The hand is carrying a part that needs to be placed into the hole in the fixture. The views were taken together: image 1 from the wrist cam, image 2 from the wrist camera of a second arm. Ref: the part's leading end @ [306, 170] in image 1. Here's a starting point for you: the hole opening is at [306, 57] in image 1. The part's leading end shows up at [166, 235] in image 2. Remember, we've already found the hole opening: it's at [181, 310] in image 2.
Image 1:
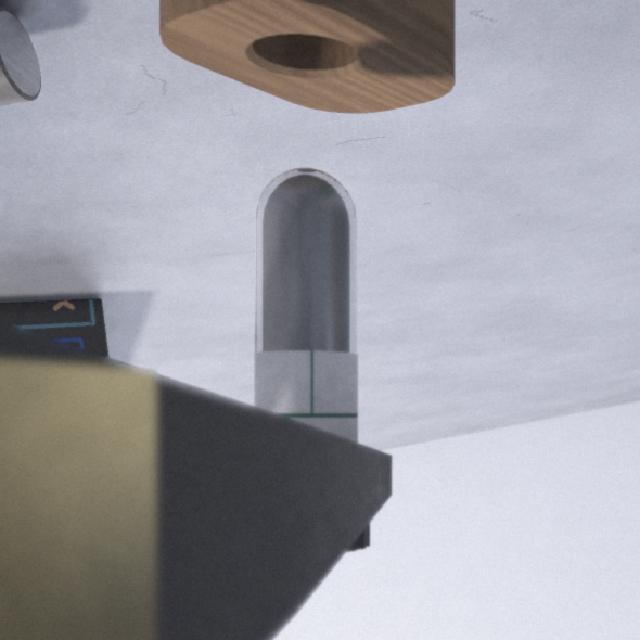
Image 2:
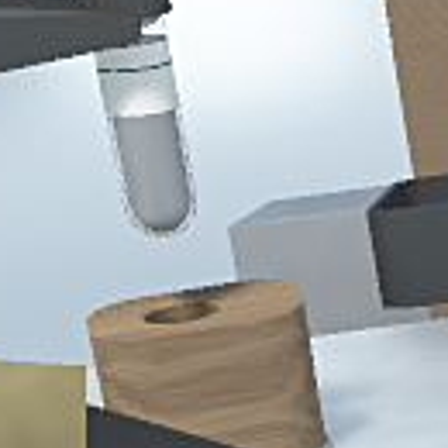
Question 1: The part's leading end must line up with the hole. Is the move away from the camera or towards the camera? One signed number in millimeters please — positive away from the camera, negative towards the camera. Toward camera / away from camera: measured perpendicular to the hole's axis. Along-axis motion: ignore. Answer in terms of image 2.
0
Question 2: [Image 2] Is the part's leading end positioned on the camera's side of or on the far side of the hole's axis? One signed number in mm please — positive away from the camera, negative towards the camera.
0
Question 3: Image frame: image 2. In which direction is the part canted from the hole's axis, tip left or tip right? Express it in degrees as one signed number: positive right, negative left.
0
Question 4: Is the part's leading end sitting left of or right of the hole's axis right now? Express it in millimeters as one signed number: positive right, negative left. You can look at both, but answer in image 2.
0
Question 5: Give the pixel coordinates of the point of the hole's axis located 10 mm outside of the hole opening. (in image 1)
[306, 136]
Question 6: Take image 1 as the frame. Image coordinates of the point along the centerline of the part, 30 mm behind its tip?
[306, 407]
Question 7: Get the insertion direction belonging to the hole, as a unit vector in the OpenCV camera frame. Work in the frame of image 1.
[0.00, -1.00, 0.00]
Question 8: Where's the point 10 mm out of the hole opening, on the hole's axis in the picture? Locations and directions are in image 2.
[171, 258]
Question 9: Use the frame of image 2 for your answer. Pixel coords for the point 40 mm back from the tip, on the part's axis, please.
[124, 11]
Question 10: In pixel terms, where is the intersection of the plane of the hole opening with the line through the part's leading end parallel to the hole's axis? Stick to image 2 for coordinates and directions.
[180, 310]
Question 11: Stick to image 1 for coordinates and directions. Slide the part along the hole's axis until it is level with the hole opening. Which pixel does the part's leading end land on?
[306, 57]
